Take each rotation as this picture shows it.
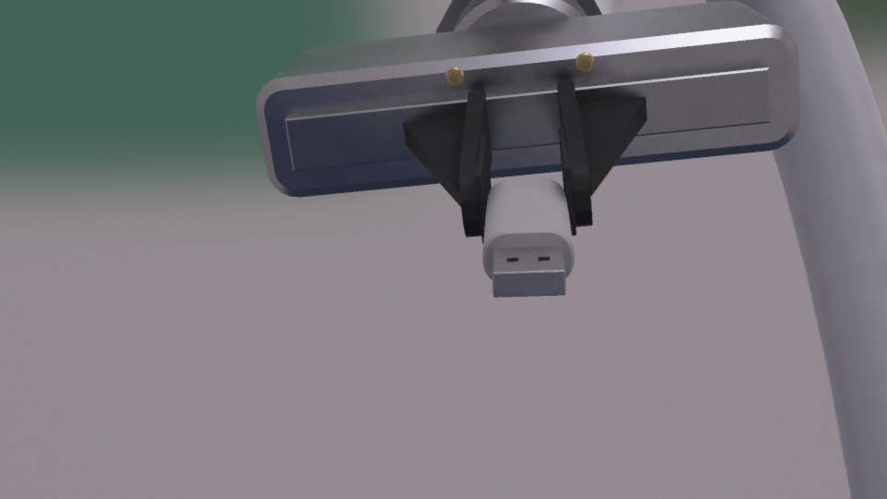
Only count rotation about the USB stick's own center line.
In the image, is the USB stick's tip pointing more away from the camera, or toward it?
toward
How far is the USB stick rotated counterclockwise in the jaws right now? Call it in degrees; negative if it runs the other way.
-4
